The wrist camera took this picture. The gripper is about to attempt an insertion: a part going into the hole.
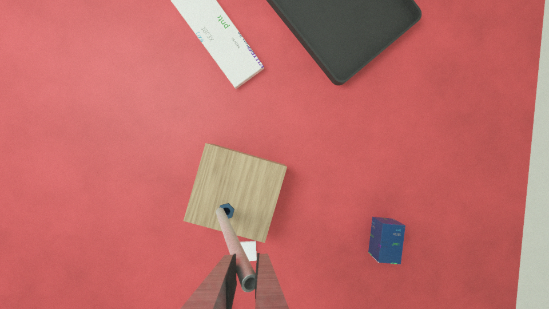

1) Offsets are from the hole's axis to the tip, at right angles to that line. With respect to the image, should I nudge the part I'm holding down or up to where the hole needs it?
down

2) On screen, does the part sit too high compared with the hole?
Yes

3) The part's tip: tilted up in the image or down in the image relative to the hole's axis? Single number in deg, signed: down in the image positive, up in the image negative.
1

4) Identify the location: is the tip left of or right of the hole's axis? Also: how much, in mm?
left, 3.5 mm

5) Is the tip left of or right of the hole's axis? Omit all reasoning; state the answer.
left

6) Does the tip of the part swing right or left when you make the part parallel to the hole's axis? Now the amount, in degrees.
right, 20°

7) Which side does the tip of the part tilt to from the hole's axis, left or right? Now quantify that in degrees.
left, 20°
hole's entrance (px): [225, 211]
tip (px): [220, 211]
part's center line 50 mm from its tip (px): [227, 230]
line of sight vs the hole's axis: 21°
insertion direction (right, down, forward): [-0.04, -0.03, 1.00]
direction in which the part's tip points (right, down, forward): [-0.38, -0.01, 0.93]
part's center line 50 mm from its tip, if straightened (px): [203, 233]
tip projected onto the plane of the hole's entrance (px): [222, 208]
